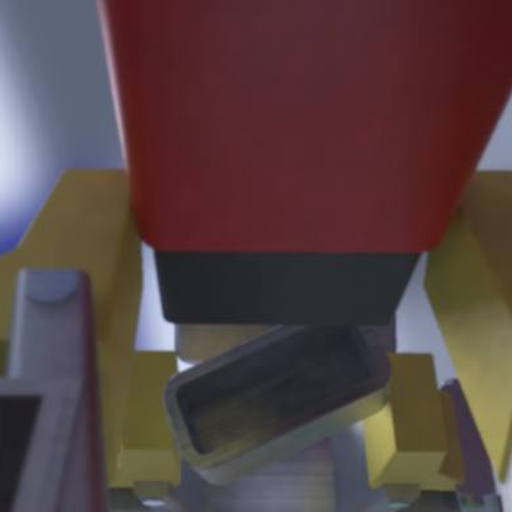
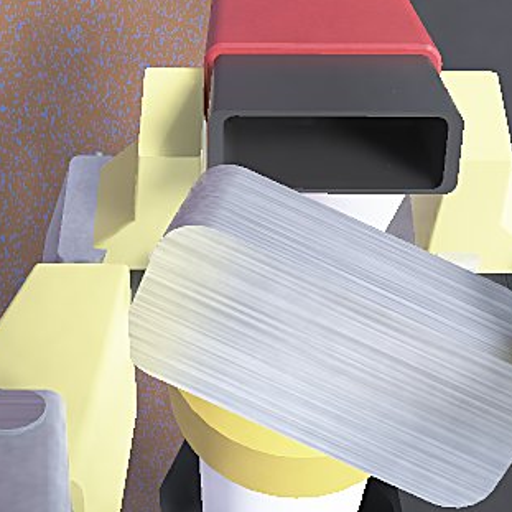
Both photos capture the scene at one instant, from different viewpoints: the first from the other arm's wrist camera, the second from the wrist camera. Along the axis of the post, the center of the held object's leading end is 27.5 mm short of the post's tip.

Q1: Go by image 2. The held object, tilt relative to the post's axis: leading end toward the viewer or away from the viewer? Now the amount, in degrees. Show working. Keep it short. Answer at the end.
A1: Leading end at [340, 290]
10 mm back along its center line: [333, 335]
If it were straight, that would be at [349, 342]
The difference has a component of 8.6 px toward the viewer
At about 8.4 px/mm, that's 8.6 / 8.4 = 1.0 mm
Its back end leans asin(1.0 / 10) = 6° that way, so its leading end points away from the viewer
Answer: Away, 6°
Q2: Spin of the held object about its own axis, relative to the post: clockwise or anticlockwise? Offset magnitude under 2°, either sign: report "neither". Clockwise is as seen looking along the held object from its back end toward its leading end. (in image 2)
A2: Clockwise
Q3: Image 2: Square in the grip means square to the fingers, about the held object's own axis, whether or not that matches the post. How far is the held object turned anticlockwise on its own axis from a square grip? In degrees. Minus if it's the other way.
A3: -23
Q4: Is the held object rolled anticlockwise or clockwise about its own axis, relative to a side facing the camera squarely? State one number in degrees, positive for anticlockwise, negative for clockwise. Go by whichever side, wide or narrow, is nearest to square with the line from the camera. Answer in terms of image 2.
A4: -17
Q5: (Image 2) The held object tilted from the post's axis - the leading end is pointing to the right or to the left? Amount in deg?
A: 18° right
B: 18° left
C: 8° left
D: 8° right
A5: D
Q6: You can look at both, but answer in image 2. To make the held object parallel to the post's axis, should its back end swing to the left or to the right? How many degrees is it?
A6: Right, 8°
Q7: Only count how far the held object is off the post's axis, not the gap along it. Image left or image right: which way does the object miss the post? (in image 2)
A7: Image left
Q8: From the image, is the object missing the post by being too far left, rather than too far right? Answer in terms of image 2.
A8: Yes
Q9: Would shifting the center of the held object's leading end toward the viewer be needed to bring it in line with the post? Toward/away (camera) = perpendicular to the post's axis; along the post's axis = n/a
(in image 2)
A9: Yes
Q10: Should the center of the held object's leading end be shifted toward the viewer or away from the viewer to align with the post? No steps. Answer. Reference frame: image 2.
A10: Toward
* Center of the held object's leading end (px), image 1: [275, 380]
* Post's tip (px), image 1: [276, 286]
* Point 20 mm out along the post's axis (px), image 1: [269, 338]
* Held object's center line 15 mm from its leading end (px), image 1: [283, 401]
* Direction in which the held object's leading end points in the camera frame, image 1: [-0.16, -0.53, -0.83]
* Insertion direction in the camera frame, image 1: [0.00, -0.60, -0.80]
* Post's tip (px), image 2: [334, 153]
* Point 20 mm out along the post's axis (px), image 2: [348, 221]
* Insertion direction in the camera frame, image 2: [0.00, -0.45, 0.89]
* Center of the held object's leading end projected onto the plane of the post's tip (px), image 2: [323, 185]
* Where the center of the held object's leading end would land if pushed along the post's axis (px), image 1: [286, 316]
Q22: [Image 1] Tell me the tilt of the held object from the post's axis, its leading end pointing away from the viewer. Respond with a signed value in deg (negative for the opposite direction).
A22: -6
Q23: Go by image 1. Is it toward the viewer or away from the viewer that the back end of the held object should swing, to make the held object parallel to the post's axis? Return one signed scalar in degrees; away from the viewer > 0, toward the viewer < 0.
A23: -6
